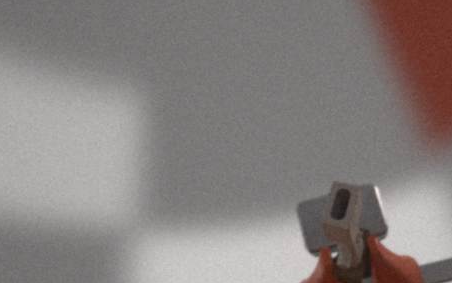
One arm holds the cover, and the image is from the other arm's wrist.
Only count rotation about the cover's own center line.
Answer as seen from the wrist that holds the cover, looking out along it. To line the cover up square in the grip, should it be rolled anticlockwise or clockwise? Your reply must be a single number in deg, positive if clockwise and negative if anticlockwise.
+28
